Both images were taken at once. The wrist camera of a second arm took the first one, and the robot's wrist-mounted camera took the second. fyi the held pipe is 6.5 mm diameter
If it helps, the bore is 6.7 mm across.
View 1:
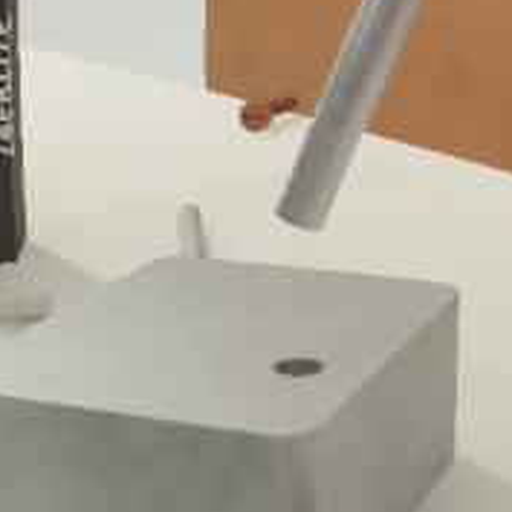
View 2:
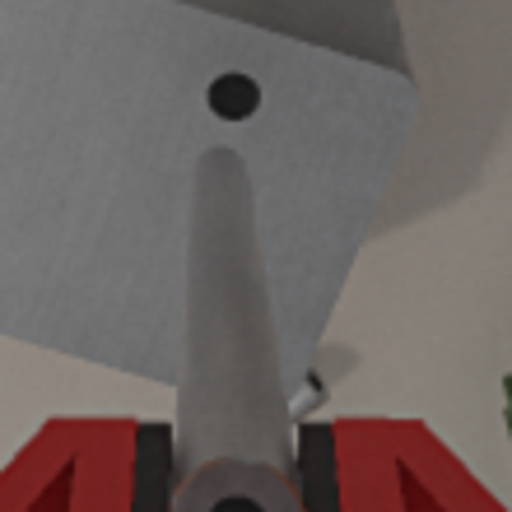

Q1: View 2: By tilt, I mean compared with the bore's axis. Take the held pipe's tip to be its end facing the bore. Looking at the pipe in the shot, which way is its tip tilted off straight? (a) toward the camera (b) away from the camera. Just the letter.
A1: b
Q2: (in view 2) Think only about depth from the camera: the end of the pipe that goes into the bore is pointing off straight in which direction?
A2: Away from the camera
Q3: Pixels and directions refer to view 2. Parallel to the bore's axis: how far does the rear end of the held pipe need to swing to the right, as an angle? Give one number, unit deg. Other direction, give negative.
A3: -0.6
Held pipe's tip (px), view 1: [298, 220]
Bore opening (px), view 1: [298, 367]
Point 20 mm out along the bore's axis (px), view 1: [297, 216]
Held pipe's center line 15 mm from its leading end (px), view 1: [343, 112]
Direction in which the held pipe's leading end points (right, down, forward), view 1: [-0.41, 0.86, 0.31]
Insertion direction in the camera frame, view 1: [-0.05, 0.93, 0.37]
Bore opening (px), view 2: [233, 96]
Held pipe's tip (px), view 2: [220, 175]
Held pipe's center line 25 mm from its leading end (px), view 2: [222, 214]
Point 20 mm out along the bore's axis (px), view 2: [235, 179]
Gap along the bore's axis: 19.0 mm
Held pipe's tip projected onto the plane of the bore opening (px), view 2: [220, 97]
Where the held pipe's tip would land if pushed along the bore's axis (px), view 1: [299, 362]
